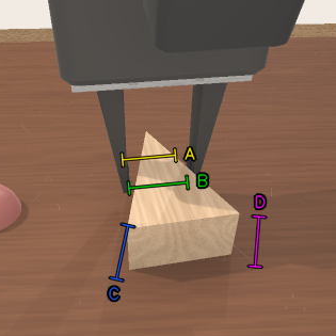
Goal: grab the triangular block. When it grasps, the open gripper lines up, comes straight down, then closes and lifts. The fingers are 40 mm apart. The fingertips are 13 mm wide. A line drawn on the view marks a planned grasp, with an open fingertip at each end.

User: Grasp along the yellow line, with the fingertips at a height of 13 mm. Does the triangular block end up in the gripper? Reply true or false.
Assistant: true
